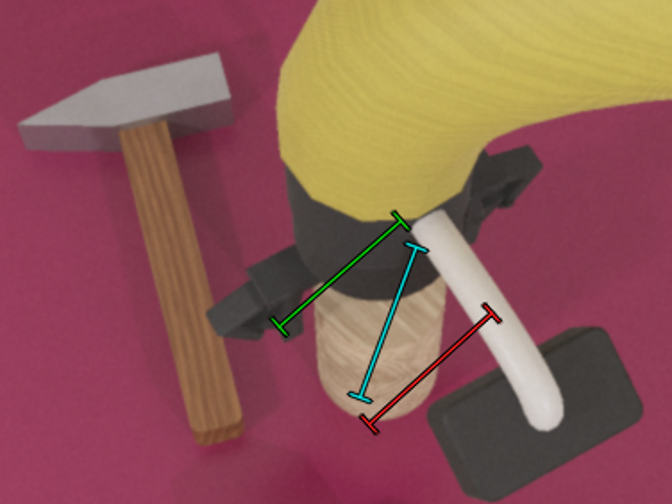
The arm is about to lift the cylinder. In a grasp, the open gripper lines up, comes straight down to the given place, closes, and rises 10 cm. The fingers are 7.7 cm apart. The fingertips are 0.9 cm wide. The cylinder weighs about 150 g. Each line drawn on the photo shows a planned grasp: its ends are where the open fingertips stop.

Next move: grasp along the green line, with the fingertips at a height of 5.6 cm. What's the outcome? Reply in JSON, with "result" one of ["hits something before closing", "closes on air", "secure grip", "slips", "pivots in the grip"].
{"result": "slips"}
